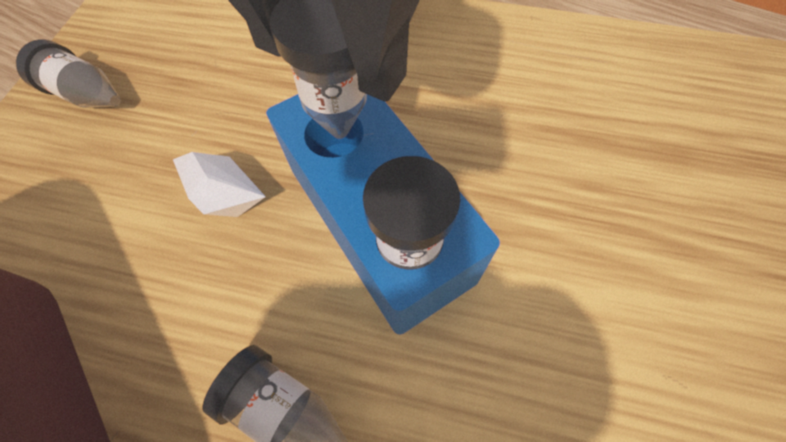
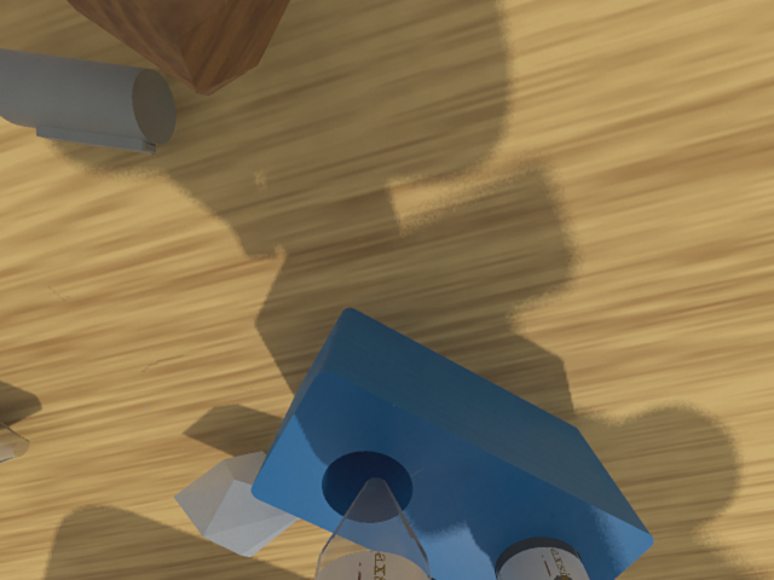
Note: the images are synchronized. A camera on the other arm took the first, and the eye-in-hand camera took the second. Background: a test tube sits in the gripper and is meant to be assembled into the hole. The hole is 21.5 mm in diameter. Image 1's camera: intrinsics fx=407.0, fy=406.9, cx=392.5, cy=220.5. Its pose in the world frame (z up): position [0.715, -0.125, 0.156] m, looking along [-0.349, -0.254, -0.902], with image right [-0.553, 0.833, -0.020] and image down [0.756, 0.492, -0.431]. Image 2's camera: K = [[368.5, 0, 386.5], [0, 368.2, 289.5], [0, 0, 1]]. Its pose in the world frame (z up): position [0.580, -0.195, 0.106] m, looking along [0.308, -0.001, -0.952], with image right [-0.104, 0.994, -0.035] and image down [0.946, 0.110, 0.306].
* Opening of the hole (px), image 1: [333, 132]
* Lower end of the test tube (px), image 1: [340, 132]
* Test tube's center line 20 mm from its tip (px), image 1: [333, 93]
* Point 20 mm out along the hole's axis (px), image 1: [324, 93]
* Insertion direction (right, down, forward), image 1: [0.02, 0.43, 0.90]
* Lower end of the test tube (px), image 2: [376, 486]
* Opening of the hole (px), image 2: [367, 488]
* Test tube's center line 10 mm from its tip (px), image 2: [374, 525]
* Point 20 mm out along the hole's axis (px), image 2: [357, 577]
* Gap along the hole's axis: 0 mm
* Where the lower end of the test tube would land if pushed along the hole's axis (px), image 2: [376, 485]
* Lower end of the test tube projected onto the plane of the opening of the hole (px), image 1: [340, 133]
